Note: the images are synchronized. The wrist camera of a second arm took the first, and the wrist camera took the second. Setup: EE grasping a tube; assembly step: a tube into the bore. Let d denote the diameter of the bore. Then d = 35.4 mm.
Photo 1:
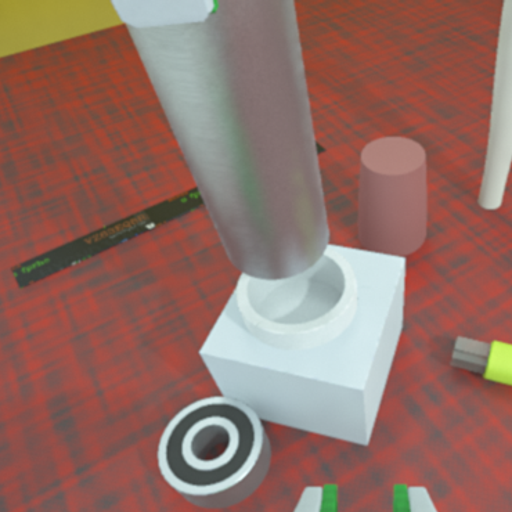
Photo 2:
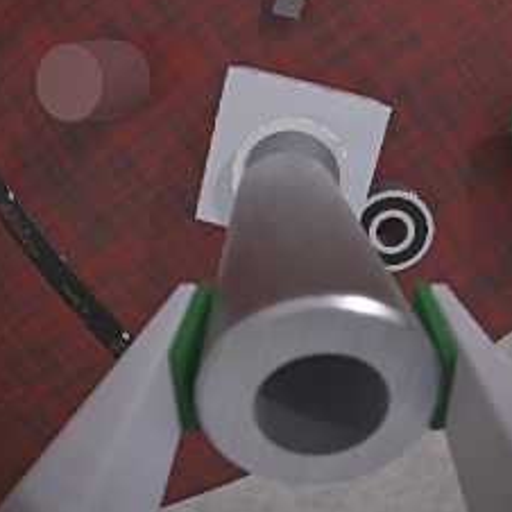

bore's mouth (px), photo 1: (296, 284)
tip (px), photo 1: (277, 238)
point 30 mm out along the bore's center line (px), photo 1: (281, 220)
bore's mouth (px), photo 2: (290, 179)
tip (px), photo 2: (287, 203)
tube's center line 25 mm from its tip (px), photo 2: (291, 229)
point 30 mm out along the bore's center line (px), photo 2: (286, 202)
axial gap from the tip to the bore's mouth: 22.4 mm
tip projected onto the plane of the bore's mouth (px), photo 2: (290, 187)
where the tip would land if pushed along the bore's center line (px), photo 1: (288, 284)

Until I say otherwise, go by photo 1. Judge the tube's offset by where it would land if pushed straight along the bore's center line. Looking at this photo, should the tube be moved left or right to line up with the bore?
It should be moved right.

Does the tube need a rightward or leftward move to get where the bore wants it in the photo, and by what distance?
Rightward, 2.5 mm

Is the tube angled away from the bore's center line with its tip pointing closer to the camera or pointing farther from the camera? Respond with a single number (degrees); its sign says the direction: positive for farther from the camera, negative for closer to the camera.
5

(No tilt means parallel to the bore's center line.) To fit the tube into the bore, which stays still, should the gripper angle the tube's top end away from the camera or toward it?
Angle the top end 5 degrees away from the camera.

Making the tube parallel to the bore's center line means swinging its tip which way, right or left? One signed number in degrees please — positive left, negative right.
2

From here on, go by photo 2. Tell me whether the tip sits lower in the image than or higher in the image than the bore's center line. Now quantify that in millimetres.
2.6 mm lower
